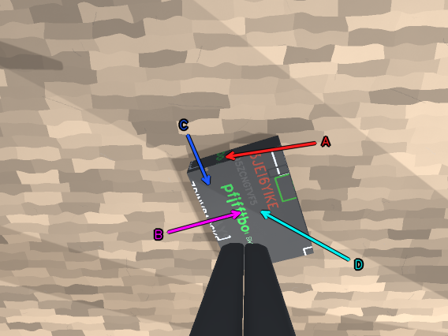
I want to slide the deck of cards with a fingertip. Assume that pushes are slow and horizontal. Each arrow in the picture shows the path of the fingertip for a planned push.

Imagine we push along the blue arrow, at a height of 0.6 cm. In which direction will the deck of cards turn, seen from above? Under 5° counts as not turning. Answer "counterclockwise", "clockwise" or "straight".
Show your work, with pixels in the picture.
The push goes from (187, 135) to (208, 183).
In the picture, it goes mostly down.
The center of mass is at (253, 208).
The push's line passes left of the center of mass.
Pushing down, left of the center of mass, turns it counterclockwise.
Answer: counterclockwise
